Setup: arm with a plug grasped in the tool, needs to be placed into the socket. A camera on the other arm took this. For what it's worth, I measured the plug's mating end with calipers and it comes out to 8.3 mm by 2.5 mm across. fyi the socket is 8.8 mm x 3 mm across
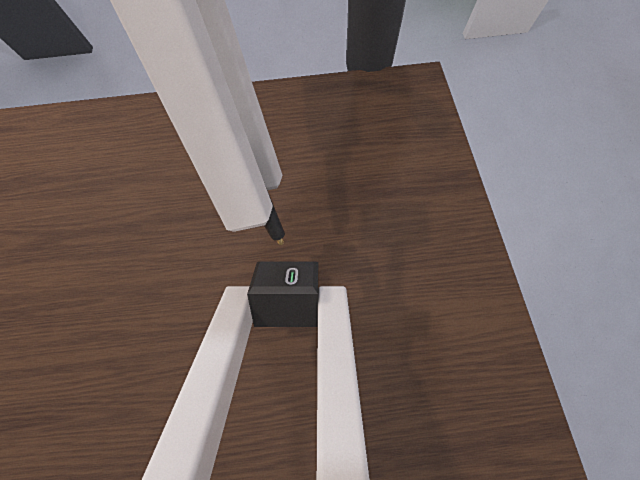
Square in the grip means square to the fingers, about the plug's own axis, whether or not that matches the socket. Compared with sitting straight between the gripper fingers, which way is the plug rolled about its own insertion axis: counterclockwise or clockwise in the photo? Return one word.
counterclockwise
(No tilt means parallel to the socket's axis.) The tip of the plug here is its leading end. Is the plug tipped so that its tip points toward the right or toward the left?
Its tip points toward the right.
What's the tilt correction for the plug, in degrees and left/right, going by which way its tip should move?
12° left
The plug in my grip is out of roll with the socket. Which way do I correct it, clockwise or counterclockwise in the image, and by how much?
Clockwise, by 28°.
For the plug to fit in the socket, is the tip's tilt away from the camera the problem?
Yes
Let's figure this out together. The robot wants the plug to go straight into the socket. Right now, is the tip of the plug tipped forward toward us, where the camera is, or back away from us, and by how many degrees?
Back away from us, 14 degrees.
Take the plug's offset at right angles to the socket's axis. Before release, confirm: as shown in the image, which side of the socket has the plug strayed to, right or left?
Left
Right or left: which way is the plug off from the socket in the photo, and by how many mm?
Left, 4.4 mm
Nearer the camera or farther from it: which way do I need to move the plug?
Nearer the camera.
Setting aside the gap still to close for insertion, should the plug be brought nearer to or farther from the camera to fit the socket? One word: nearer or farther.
nearer
